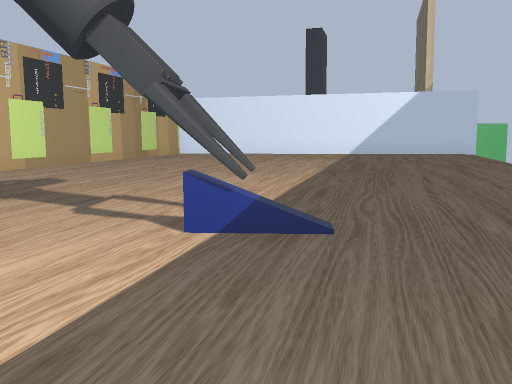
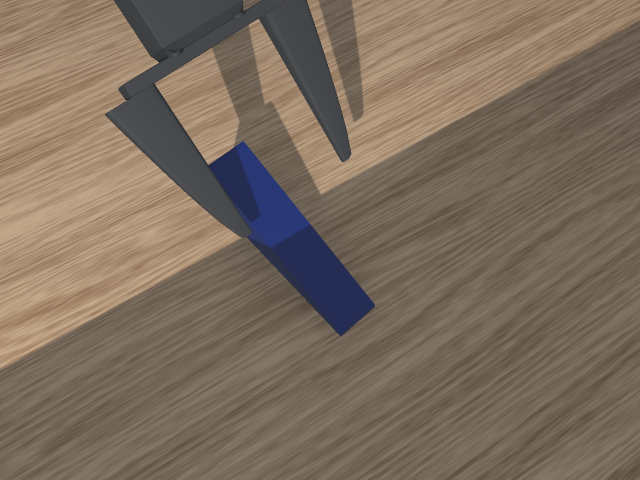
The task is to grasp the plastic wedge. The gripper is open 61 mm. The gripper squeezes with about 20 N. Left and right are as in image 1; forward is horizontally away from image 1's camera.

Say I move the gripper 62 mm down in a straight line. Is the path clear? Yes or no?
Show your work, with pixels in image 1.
Path of the gripper's tip: (250, 173) to (250, 256)
Height above the table: 39 mm to -23 mm
After 38 mm, a finger hits the table at (244, 236).
Answer: No
